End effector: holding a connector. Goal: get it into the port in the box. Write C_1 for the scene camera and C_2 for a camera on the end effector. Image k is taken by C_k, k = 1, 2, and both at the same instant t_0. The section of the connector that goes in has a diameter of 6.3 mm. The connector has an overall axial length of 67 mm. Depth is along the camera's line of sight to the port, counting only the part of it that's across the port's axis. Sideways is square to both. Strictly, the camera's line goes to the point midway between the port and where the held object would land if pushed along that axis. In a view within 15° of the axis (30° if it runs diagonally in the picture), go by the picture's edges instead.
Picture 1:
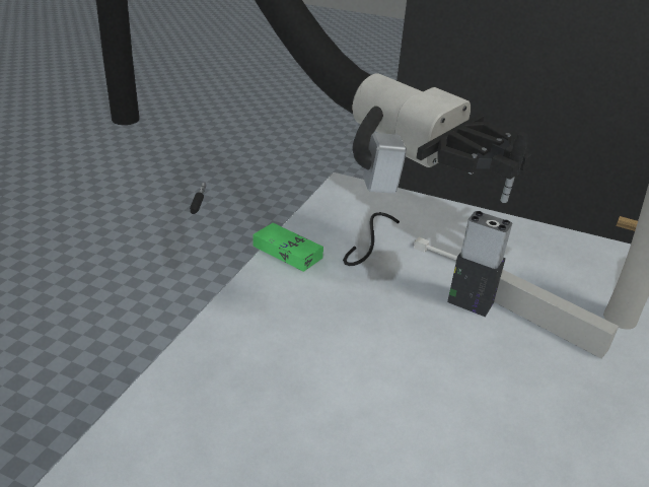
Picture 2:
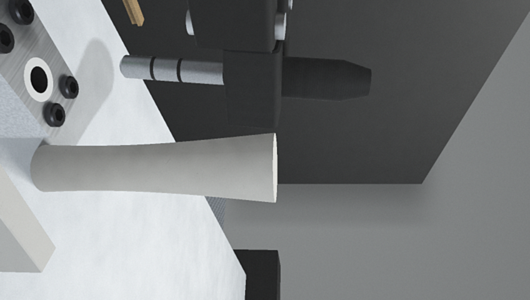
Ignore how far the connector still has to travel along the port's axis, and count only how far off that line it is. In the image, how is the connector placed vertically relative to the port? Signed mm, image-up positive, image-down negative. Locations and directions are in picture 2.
+3.0 mm
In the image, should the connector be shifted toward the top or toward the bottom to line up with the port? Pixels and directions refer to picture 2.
Toward the bottom
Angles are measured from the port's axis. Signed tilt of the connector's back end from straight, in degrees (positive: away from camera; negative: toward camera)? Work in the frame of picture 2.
-2°
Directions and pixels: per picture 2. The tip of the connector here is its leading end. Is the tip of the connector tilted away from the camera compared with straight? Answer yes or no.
yes
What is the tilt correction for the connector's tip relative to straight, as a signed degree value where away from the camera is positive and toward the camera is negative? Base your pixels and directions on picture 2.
-2°
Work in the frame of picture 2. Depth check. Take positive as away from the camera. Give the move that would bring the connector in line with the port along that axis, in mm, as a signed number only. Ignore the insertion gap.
-8.5
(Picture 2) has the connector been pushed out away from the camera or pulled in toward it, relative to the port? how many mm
pushed out away from the camera, 8.5 mm
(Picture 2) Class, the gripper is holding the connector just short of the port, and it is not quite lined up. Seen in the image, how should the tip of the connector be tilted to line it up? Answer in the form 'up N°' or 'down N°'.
down 5°
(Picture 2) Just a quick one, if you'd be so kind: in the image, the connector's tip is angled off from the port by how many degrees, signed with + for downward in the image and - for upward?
-5°
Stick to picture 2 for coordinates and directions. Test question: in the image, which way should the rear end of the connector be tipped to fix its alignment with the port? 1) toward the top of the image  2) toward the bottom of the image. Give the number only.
1
